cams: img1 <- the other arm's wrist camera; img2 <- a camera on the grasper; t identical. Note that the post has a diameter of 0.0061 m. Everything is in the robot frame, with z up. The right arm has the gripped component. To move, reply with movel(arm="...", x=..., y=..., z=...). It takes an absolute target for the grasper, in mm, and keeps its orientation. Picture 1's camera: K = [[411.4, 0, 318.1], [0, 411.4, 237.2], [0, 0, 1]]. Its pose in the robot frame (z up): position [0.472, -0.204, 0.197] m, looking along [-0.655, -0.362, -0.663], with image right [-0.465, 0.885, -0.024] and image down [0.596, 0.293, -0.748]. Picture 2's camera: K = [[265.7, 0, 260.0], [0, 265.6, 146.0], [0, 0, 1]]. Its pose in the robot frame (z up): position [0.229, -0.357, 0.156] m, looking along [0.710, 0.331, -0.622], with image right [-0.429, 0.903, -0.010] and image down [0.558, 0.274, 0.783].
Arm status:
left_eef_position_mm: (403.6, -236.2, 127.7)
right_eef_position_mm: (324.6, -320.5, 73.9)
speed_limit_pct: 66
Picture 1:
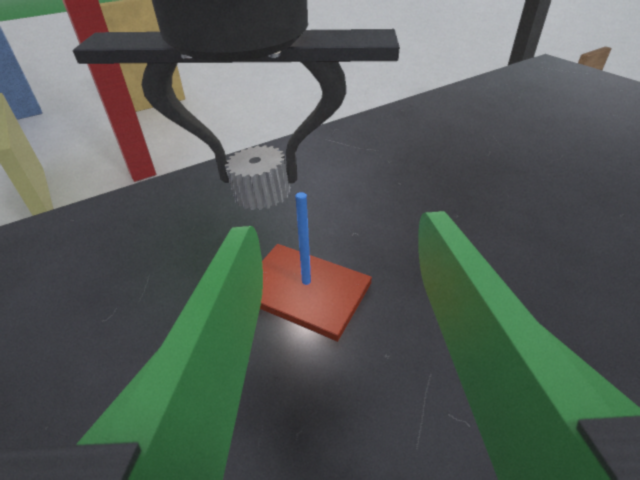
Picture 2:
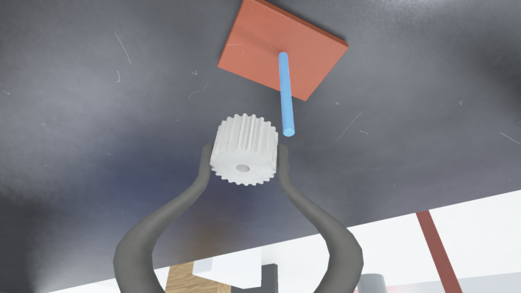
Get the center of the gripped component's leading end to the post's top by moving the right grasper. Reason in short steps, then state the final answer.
Now at (324.6, -320.5, 73.9)
Move by (-9.2, 18.7, -1.4)
x: 324.6 - 9.2 = 315.4
y: -320.5 + 18.7 = -301.8
z: 73.9 - 1.4 = 72.5
So: movel(arm="right", x=315.4, y=-301.8, z=72.5)
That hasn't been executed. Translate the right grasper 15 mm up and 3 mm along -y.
movel(arm="right", x=324.6, y=-323.5, z=88.9)
